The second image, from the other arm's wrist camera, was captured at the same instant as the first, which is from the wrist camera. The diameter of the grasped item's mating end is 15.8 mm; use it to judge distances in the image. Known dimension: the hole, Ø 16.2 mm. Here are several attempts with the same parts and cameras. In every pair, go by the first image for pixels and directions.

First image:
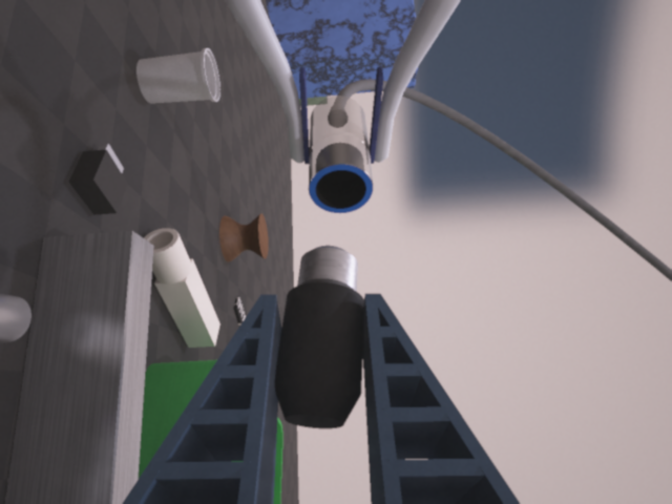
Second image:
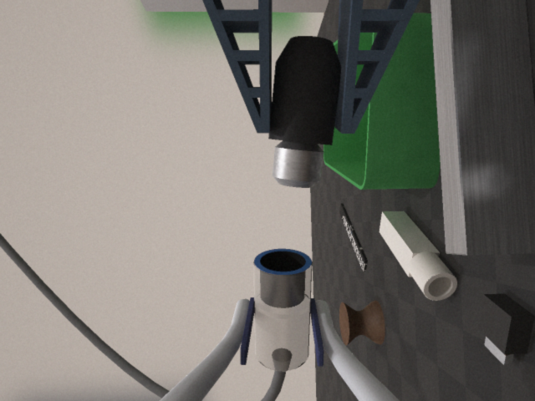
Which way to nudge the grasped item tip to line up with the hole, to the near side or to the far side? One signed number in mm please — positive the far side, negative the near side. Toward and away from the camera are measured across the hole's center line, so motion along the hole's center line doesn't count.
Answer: 0.2

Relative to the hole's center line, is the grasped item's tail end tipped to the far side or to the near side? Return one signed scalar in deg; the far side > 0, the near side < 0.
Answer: 7

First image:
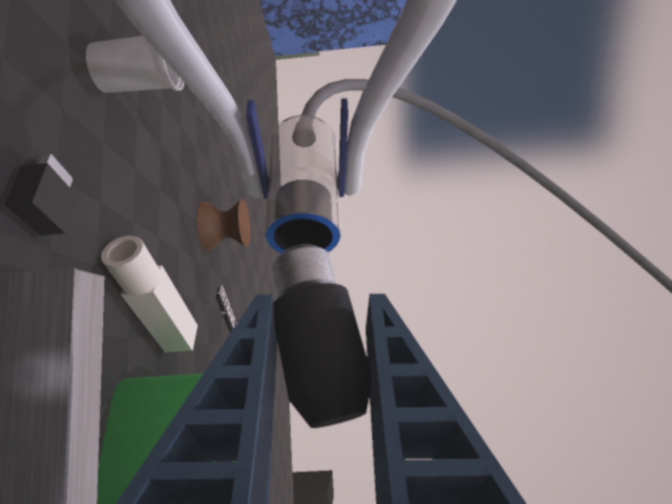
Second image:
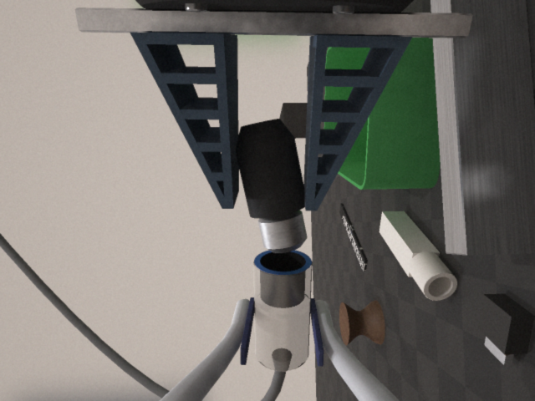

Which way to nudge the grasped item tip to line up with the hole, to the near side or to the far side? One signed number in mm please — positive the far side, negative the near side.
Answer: -2.5

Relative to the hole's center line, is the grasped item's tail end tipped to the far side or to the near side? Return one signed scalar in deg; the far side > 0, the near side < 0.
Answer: 6

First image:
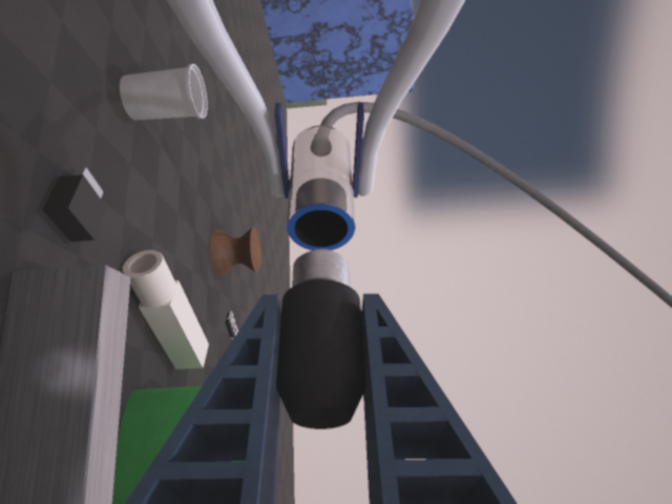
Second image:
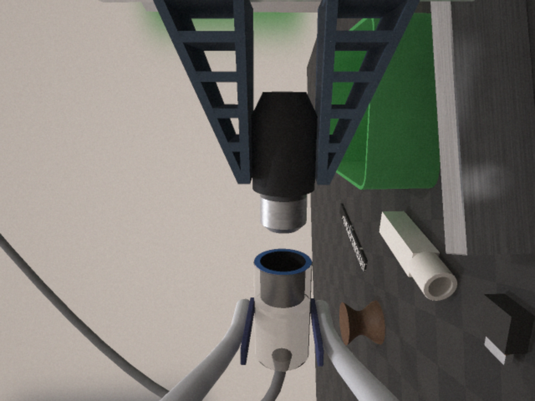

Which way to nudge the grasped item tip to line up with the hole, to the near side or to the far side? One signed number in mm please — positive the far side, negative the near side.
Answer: 0.0

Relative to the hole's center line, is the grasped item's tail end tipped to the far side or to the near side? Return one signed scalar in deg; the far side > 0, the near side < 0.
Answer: 0

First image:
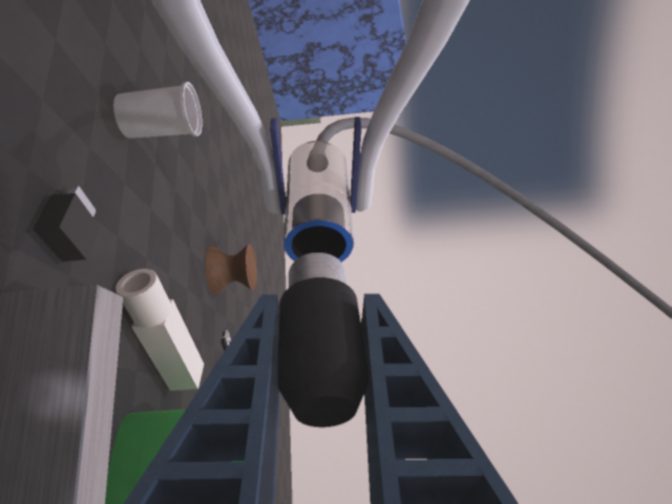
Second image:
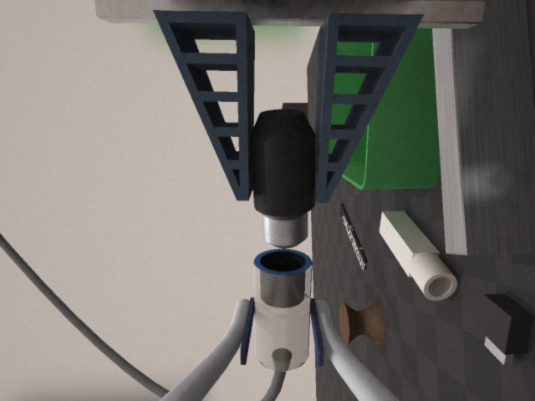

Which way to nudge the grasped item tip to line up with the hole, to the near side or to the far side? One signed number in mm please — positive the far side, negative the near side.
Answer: -1.7

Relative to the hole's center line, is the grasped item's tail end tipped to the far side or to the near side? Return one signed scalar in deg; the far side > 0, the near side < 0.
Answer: -5

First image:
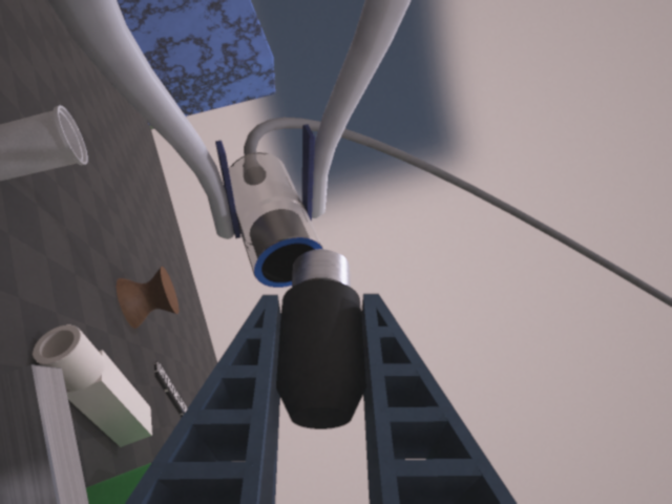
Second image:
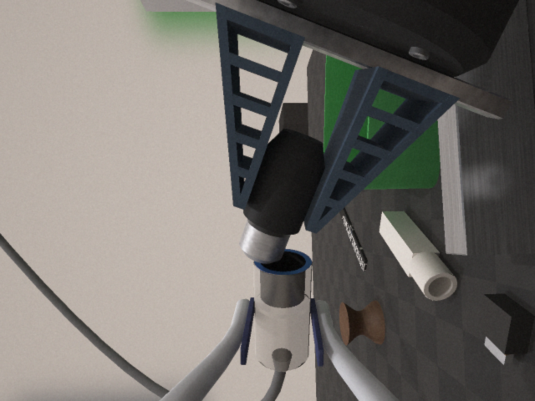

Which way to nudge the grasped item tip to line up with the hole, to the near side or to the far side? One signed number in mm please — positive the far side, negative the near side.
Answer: -2.3

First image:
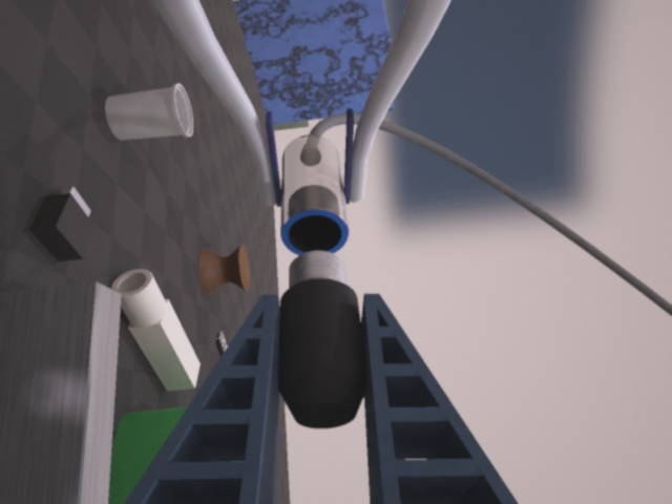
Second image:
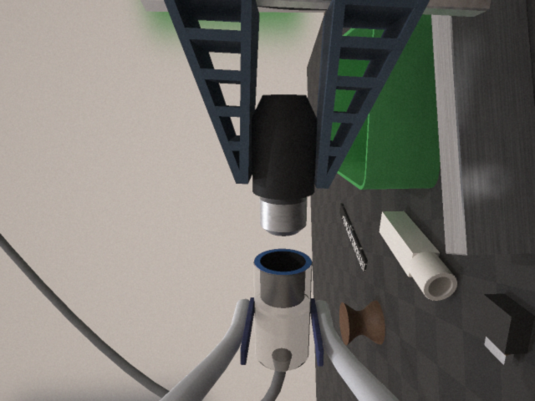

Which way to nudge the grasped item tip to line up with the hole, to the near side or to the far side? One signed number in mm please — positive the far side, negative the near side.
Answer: 0.2

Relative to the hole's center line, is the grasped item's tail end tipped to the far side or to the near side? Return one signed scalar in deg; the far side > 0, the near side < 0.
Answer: 0
